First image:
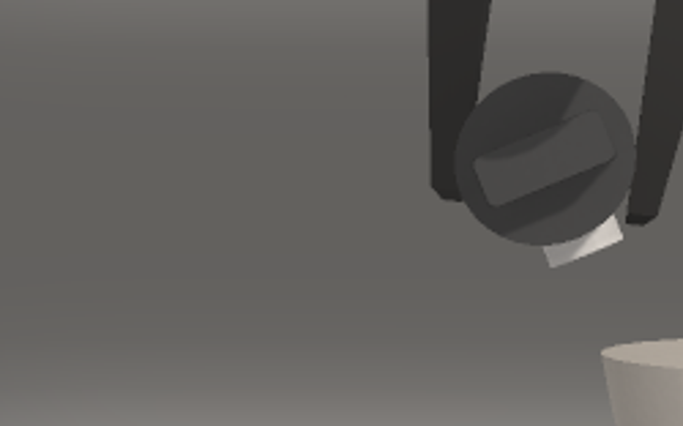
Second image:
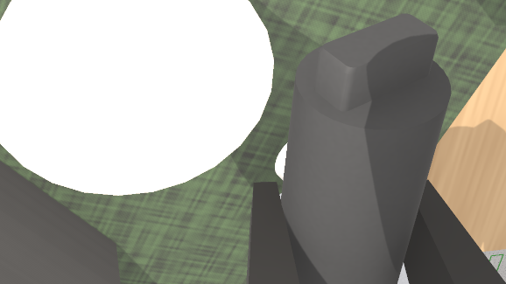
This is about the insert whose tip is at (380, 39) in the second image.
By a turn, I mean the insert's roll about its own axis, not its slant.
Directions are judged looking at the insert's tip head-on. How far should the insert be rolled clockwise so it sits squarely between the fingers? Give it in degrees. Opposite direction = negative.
+30
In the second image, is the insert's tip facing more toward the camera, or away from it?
toward
